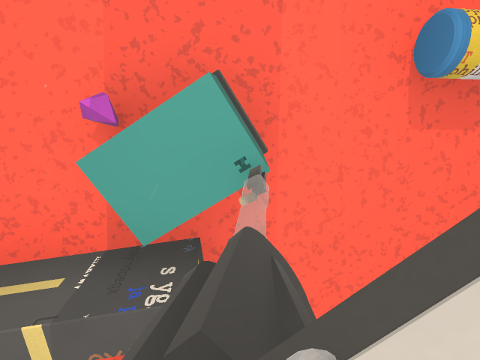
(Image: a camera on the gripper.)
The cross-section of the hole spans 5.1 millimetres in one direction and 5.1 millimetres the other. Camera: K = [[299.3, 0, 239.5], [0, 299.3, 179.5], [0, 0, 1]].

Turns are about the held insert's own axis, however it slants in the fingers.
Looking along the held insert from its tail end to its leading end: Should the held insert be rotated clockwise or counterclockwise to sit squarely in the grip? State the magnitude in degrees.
Counterclockwise, 11 degrees
